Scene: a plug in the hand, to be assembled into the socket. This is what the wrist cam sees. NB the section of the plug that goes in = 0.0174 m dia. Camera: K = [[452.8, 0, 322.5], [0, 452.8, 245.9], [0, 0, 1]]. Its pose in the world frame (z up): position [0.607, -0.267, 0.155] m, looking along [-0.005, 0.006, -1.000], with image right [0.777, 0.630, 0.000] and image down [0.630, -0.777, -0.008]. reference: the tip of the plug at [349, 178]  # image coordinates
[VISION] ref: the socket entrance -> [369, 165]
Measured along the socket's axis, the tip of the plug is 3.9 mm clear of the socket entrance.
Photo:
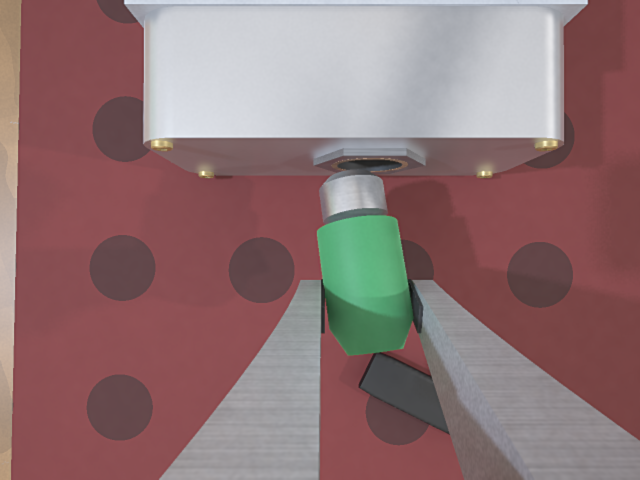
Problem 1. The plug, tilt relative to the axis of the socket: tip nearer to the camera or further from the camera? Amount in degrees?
Further, 11 degrees

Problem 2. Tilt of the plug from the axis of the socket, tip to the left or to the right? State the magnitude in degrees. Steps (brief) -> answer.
Tip at [349, 178]
30 mm back along its center line: [365, 287]
If it were straight, that would be at [349, 288]
The difference has a component of 16.3 px to the right
At about 3.79 px/mm, that's 16.3 / 3.79 = 4.3 mm
Its rear end leans asin(4.3 / 30) = 8° that way, so its tip points to the left
Answer: Left, 8 degrees

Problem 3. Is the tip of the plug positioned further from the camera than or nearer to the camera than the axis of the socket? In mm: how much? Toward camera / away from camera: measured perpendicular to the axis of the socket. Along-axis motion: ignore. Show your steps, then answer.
Tip at [349, 178], socket at [369, 165]
Gap along the axis ≈ 3.9 mm
Pushed straight in, it lands at [349, 163]
Its miss has a component of 2.4 px nearer to the camera
Scale that way ≈ 0.68 px/mm
Offset = 2.4 / 0.68 = 3.5 mm
Answer: Nearer, 3.5 mm

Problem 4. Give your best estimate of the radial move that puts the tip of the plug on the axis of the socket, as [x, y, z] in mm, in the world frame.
[4.5, 3.6, -3.0]

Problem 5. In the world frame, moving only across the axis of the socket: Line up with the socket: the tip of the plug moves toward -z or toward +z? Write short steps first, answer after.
Move to the right ≈ 5.5 mm, along [0.77, 0.63, 0.08]
Move further from the camera ≈ 3.4 mm, along [0.06, 0.05, -1.00]
z: 5.5 × 0.08 + 3.4 × -1.0 = -3.0 mm
Answer: -z

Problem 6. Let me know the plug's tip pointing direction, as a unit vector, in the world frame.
[-0.71, 0.67, -0.20]

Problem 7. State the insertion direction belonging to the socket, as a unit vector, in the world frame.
[-0.63, 0.78, 0.00]

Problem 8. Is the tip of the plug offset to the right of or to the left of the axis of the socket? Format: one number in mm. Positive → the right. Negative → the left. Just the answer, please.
-5.5

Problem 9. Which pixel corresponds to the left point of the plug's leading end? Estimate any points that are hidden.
[327, 181]

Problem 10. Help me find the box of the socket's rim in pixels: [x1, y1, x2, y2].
[337, 159, 402, 171]

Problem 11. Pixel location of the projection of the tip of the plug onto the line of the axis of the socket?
[369, 179]
